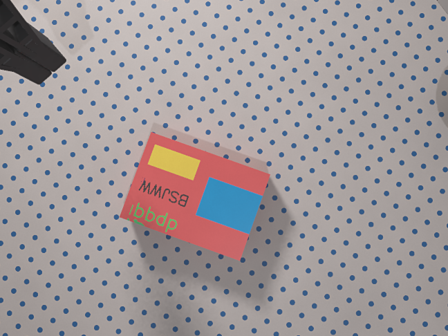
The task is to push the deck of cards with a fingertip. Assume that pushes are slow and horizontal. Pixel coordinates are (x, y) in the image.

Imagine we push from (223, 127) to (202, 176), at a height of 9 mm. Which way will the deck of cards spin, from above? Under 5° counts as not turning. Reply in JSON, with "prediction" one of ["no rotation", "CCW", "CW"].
{"prediction": "no rotation"}
